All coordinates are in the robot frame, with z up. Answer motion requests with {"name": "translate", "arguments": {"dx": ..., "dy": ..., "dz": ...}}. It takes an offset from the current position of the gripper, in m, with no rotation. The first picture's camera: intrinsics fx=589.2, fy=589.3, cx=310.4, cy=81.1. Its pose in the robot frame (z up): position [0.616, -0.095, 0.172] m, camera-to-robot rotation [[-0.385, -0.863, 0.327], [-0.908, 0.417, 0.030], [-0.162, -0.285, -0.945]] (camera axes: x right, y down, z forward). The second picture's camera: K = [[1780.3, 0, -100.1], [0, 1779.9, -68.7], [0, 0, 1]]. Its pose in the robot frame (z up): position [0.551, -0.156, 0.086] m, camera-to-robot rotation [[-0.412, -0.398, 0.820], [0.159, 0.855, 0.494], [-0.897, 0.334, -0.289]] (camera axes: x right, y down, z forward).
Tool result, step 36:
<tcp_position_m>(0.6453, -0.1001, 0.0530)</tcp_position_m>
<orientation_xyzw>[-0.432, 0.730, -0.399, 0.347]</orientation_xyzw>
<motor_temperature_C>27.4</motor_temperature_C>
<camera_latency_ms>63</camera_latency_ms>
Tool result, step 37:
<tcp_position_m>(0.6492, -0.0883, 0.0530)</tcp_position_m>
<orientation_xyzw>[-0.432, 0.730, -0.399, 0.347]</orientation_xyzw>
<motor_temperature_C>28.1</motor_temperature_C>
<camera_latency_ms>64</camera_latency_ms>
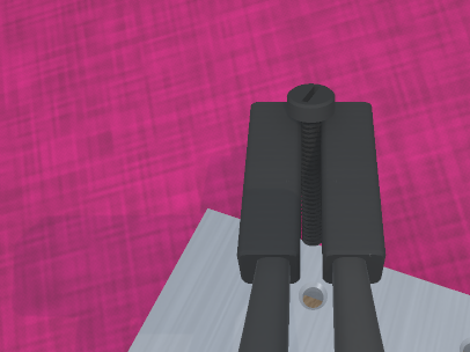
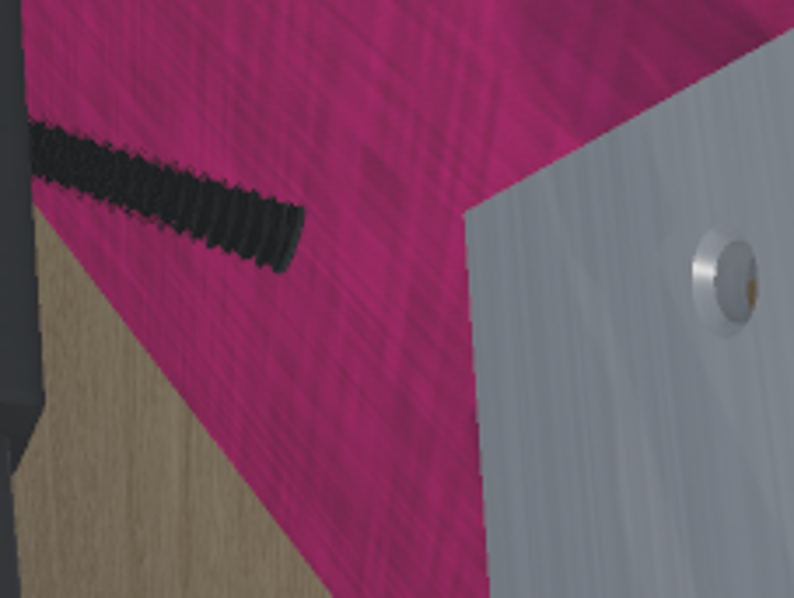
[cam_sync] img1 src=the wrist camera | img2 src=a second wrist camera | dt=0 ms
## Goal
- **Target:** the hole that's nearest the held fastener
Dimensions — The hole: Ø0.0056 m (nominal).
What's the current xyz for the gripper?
(0.6492, -0.0883, 0.0530)
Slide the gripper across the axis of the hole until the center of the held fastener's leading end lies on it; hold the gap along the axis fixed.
{"name": "translate", "arguments": {"dx": 0.0001, "dy": -0.0002, "dz": -0.0001}}
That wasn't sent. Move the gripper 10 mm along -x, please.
{"name": "translate", "arguments": {"dx": -0.0100, "dy": 0.0000, "dz": 0.0000}}
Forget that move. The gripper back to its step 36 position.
{"name": "translate", "arguments": {"dx": -0.0039, "dy": -0.0118, "dz": 0.0000}}
